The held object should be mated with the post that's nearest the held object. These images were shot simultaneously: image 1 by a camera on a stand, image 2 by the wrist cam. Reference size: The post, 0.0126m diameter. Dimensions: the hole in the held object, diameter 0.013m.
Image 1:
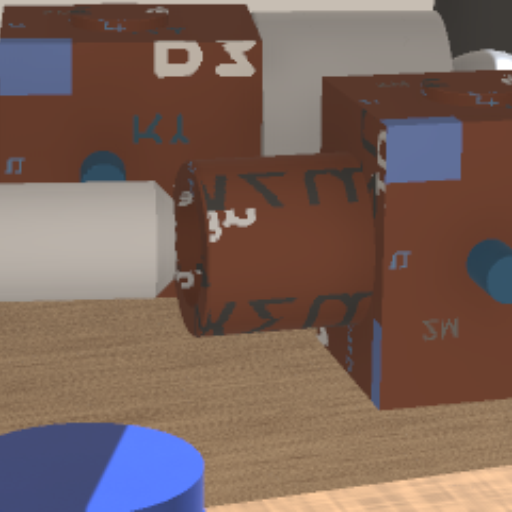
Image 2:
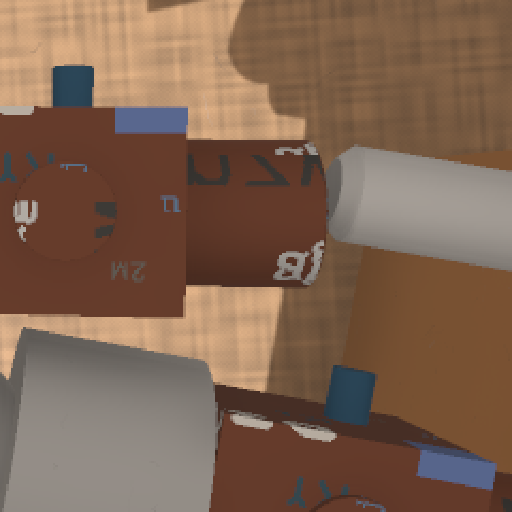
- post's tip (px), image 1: (173, 238)
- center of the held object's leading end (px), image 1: (188, 248)
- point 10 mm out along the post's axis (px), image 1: (265, 236)
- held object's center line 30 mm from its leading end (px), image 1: (447, 231)
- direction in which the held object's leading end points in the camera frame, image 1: [-0.94, 0.03, -0.33]
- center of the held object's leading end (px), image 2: (306, 214)
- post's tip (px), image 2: (330, 190)
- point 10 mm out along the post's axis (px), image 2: (252, 177)
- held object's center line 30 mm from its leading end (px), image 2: (74, 211)
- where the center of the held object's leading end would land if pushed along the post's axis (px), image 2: (320, 216)
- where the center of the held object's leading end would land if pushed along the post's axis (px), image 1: (171, 249)

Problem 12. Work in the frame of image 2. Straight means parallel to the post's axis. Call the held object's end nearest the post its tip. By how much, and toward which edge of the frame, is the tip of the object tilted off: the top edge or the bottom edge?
9° toward the top edge

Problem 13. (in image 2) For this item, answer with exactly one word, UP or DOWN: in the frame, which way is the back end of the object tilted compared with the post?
DOWN

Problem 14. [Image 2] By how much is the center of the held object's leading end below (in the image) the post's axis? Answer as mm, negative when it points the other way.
+3.5

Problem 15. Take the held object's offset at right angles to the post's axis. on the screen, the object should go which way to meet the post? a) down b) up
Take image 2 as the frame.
b

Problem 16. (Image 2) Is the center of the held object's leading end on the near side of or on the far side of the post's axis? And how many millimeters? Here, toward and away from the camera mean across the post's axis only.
far side, 2.0 mm

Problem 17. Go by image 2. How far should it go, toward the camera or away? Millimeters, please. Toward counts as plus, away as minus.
+2.0 mm
